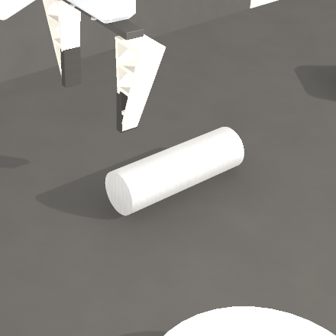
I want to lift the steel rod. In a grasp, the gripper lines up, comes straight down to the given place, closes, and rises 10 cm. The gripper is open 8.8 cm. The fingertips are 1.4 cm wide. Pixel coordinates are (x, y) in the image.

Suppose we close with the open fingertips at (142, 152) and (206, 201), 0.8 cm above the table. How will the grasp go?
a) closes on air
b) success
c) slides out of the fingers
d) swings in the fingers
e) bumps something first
b
